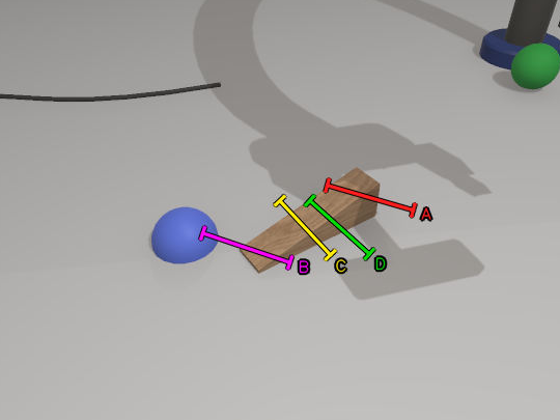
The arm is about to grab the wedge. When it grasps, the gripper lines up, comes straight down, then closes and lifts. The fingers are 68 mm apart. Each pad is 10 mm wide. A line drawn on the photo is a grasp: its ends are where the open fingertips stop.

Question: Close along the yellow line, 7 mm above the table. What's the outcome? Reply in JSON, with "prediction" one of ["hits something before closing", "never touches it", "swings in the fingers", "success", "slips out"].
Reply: {"prediction": "success"}
